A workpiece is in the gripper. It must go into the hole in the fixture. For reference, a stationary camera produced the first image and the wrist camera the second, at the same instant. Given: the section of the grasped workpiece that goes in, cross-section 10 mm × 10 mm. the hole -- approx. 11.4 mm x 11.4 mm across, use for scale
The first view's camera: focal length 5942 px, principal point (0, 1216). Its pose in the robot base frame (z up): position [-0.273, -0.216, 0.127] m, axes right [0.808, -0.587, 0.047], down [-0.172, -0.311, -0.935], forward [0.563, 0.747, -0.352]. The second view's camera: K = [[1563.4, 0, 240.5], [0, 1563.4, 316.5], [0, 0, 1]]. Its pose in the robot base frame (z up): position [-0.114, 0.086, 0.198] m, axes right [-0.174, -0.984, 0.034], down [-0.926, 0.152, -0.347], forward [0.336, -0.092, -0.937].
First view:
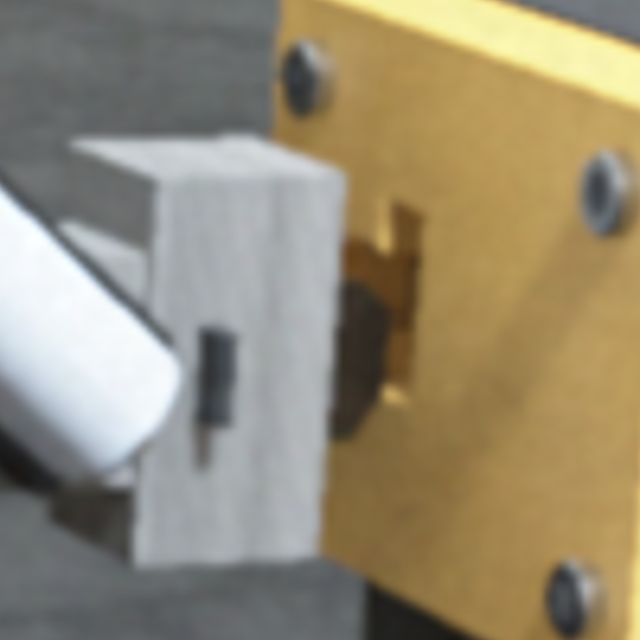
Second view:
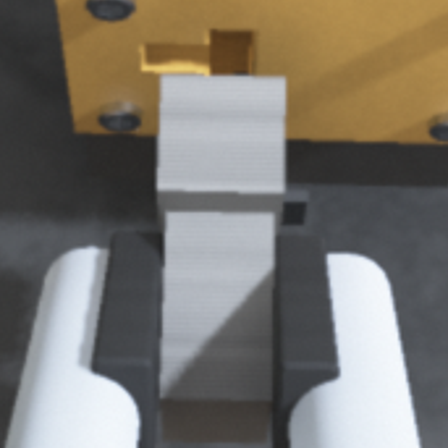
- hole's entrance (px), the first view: (370, 290)
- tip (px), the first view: (368, 344)
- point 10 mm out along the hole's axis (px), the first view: (230, 298)
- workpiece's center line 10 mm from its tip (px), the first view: (227, 349)
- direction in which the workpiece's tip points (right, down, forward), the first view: [0.90, -0.09, 0.42]
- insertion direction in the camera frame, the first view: [0.91, -0.11, 0.41]
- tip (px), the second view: (223, 83)
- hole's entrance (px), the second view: (198, 58)
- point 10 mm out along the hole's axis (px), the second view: (196, 142)
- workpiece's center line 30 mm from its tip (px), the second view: (217, 343)
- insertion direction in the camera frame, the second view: [0.02, -0.94, 0.35]
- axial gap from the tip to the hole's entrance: 1.4 mm
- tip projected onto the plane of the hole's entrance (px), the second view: (223, 72)
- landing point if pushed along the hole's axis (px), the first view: (387, 343)

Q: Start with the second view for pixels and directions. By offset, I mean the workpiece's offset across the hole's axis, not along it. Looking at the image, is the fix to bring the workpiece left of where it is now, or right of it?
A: The fix is to bring it left.

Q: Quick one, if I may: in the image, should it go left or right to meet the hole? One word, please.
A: left

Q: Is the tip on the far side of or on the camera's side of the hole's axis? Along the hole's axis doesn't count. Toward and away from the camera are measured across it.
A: far side

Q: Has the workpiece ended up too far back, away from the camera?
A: Yes

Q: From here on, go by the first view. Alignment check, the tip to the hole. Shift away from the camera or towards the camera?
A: away

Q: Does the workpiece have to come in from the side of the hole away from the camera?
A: No
